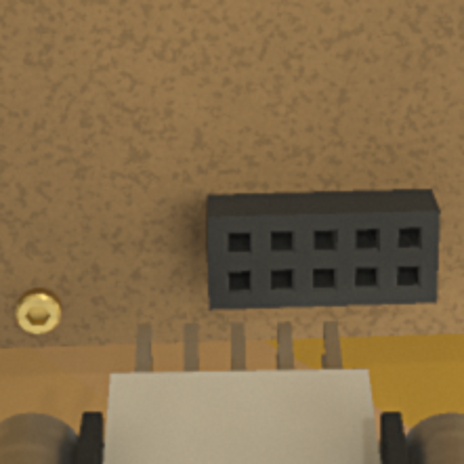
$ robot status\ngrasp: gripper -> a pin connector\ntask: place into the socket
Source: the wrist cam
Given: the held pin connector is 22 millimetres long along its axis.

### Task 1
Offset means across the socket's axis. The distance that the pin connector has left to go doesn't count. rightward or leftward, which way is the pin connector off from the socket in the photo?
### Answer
leftward
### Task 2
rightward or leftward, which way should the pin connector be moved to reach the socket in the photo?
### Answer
rightward
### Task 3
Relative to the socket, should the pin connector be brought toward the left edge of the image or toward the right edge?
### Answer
It should be brought toward the right edge.
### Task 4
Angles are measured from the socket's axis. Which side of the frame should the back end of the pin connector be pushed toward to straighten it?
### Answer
Right
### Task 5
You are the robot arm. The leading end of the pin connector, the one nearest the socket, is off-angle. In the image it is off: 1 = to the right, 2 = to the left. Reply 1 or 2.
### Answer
1
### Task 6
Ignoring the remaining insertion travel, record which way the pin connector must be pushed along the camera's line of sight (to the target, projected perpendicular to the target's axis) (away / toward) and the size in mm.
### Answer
Toward, 1.5 mm
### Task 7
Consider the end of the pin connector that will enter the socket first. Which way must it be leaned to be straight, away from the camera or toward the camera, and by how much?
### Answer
Away from the camera, 14°
